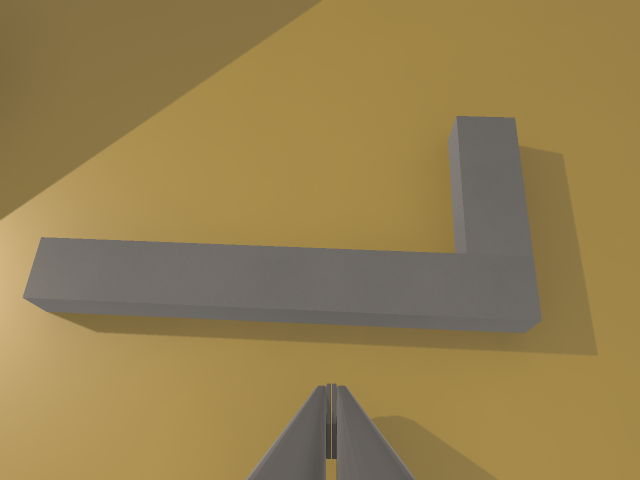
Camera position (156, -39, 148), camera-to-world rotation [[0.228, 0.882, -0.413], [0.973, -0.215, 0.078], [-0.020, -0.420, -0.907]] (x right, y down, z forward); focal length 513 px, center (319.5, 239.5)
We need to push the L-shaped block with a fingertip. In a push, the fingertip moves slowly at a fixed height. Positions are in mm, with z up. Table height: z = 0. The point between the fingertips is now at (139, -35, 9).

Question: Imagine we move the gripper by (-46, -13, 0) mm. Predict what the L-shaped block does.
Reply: It slides, and turns clockwise by about 15° (seen from above).
